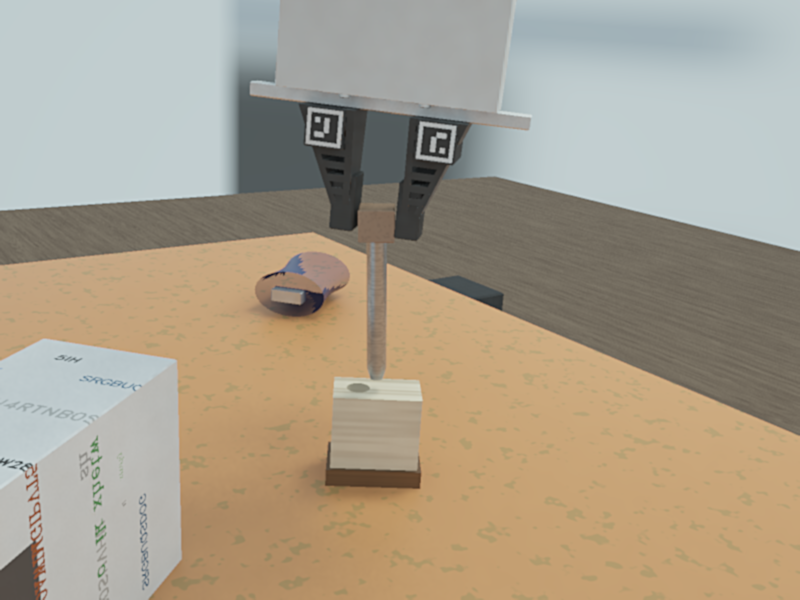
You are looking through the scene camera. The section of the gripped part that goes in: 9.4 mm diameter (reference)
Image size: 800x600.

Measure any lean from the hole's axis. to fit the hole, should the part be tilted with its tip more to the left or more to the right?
left

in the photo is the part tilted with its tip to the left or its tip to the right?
right

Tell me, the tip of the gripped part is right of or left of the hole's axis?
Right

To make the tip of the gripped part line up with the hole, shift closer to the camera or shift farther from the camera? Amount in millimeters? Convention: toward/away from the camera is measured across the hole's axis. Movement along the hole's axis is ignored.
0.5 mm farther
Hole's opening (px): [358, 387]
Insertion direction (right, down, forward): [-0.06, 0.95, 0.31]
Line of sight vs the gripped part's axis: 66°
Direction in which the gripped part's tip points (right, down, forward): [-0.01, 0.95, 0.31]
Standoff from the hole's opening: 5.6 mm
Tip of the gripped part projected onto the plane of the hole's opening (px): [375, 388]
